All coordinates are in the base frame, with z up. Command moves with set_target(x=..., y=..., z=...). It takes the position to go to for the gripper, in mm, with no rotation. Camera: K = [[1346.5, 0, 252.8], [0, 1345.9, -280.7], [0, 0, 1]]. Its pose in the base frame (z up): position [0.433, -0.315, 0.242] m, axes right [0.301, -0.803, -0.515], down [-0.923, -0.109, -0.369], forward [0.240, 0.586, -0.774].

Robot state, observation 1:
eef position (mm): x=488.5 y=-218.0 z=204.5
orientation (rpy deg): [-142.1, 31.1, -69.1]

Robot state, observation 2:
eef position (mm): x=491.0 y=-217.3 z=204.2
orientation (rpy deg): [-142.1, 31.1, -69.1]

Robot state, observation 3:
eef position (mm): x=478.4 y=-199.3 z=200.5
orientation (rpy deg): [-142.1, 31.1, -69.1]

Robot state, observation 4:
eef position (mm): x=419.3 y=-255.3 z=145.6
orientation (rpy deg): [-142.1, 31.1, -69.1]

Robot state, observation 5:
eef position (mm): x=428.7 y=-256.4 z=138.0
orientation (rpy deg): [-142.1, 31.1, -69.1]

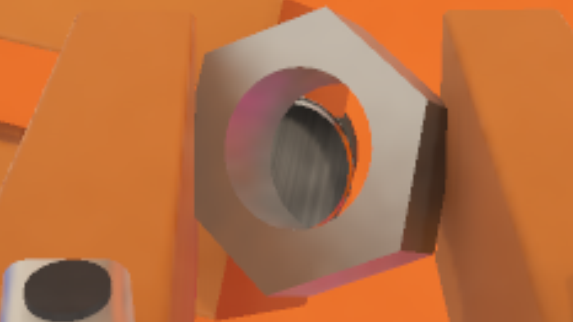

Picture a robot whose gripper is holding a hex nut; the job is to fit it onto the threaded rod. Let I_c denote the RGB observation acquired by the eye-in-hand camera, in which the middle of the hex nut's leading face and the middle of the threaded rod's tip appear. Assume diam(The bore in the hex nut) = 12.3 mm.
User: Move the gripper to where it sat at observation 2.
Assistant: set_target(x=491.0, y=-217.3, z=204.2)

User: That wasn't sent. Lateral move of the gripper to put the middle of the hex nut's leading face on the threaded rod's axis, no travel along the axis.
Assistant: set_target(x=426.5, y=-253.0, z=140.0)
